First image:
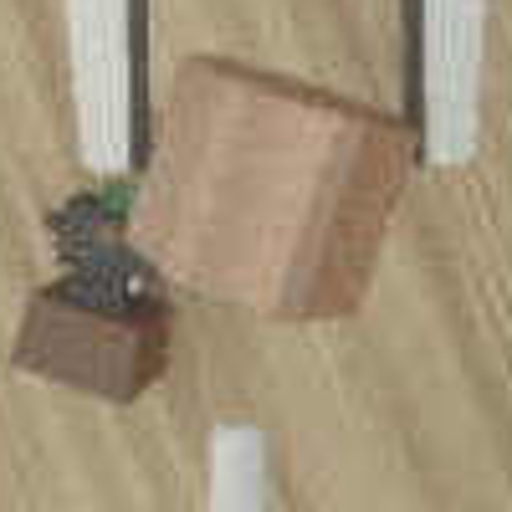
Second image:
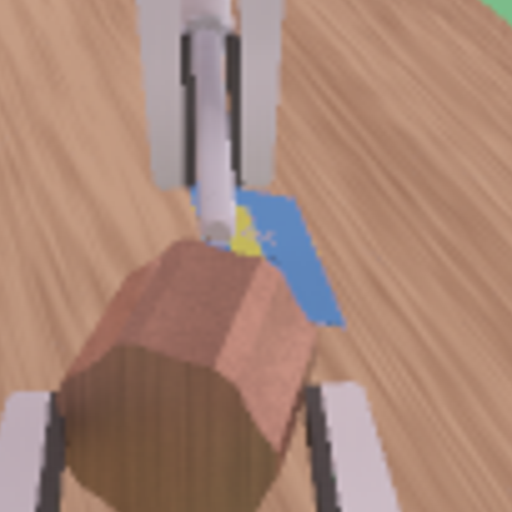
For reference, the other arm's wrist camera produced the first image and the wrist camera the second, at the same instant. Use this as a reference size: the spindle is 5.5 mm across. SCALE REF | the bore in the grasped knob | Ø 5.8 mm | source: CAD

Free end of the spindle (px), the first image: [237, 424]
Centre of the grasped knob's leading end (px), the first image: [241, 272]
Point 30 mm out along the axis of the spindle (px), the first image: [232, 152]
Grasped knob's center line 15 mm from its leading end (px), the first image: [283, 145]
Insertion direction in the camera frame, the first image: [0.01, 1.00, 0.06]
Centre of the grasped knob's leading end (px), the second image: [217, 328]
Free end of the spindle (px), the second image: [218, 231]
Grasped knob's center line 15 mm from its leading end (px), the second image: [180, 408]
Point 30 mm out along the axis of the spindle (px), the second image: [227, 392]
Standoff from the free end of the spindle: 16.2 mm
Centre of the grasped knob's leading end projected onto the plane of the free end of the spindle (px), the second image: [213, 248]
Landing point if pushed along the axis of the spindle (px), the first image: [243, 415]

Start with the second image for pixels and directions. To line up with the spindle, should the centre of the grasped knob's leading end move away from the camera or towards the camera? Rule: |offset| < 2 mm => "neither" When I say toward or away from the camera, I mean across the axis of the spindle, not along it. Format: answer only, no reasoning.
Towards

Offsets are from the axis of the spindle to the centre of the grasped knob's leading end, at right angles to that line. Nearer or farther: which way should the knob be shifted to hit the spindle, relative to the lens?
Nearer

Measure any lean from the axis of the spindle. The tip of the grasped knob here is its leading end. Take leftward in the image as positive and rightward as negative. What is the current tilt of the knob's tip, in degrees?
-19°

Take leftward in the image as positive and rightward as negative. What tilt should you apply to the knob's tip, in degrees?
19°

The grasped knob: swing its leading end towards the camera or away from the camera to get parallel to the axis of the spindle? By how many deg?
5° towards

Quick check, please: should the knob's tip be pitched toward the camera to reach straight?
Yes
